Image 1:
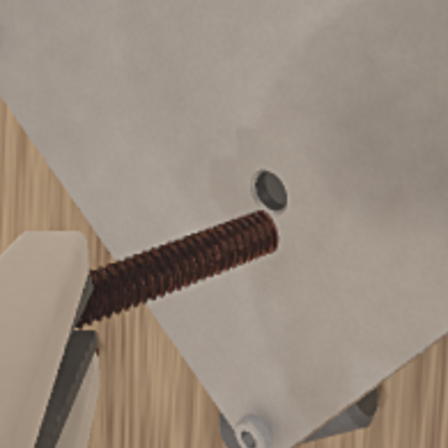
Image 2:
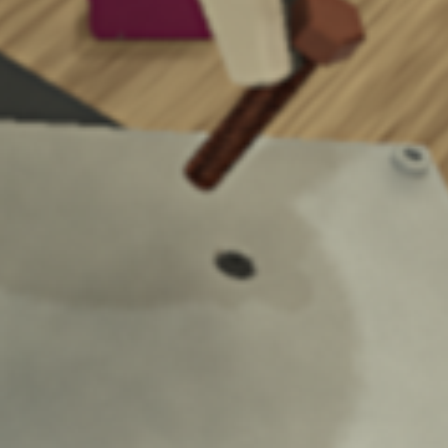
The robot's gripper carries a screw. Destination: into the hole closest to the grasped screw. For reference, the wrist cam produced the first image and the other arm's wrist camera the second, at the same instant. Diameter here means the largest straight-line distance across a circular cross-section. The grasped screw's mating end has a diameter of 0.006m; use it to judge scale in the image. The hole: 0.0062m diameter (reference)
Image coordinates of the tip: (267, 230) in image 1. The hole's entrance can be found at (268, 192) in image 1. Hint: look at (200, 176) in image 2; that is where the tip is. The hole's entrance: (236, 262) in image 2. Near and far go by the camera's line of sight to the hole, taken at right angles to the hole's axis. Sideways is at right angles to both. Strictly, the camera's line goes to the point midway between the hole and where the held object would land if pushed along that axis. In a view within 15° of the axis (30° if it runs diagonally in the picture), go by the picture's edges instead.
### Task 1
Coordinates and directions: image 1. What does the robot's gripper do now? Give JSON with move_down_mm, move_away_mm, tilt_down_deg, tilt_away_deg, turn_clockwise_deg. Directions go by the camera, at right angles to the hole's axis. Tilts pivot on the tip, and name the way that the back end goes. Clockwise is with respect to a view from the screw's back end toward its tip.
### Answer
{"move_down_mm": -4.4, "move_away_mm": 8.5, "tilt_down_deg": 10, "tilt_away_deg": -13, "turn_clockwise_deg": 0}
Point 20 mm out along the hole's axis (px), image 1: (170, 251)
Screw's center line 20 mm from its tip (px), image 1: (124, 284)
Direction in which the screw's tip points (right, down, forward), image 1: [0.80, -0.18, 0.57]
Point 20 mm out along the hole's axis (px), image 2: (274, 161)
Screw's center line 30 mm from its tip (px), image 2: (304, 51)
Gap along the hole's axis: 11.4 mm
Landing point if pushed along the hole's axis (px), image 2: (180, 233)
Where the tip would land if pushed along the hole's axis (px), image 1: (318, 197)
